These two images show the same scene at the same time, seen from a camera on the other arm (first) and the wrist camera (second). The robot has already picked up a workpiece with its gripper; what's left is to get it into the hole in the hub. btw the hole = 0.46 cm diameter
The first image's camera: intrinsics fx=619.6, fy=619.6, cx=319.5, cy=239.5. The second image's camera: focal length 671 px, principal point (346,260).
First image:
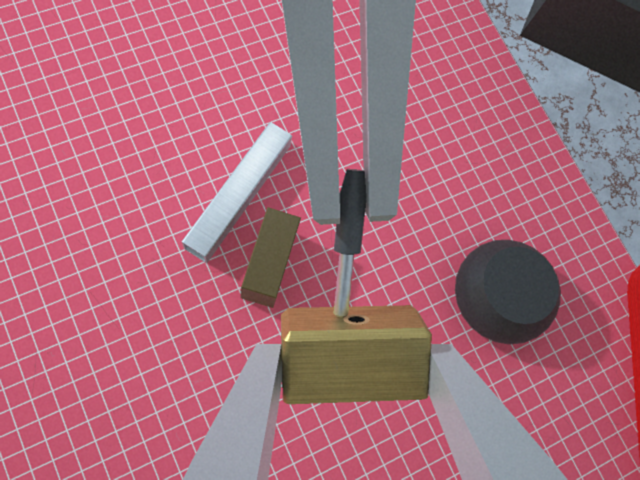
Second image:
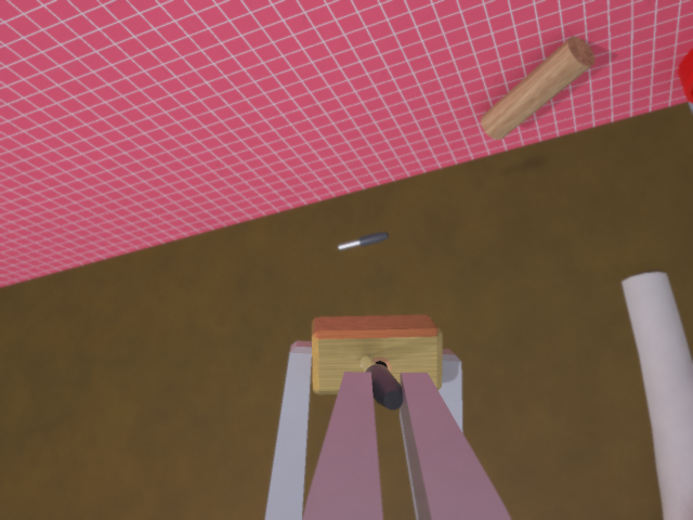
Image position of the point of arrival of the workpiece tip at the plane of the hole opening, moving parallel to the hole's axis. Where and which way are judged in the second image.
(366,361)
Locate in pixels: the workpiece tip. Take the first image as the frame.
(340,315)
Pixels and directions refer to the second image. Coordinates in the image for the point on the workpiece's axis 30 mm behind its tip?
(385,389)
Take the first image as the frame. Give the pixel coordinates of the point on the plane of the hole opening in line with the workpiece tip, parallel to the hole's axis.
(340,316)
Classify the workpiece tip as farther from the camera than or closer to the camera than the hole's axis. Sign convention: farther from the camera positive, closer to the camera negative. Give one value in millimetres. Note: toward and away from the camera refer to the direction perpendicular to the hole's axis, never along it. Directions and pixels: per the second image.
-3.1
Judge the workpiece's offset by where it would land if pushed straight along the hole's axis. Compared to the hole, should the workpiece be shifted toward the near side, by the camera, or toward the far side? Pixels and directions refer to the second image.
Toward the far side, 3.1 mm.
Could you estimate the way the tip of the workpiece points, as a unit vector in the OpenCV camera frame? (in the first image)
[-0.09, 0.98, 0.20]
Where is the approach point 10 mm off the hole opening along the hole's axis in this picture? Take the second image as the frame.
(383,379)
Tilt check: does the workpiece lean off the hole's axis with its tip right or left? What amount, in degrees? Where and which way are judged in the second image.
Left, 6°
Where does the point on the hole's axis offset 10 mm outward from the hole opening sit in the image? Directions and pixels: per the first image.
(357,284)
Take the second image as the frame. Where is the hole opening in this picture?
(379,368)
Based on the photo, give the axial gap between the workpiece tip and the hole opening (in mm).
0.3 mm
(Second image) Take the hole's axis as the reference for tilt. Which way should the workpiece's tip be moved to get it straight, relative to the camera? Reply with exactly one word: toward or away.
toward
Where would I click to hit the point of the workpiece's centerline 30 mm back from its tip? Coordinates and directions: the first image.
(351,206)
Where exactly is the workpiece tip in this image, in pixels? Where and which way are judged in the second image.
(366,362)
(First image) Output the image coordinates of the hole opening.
(356,319)
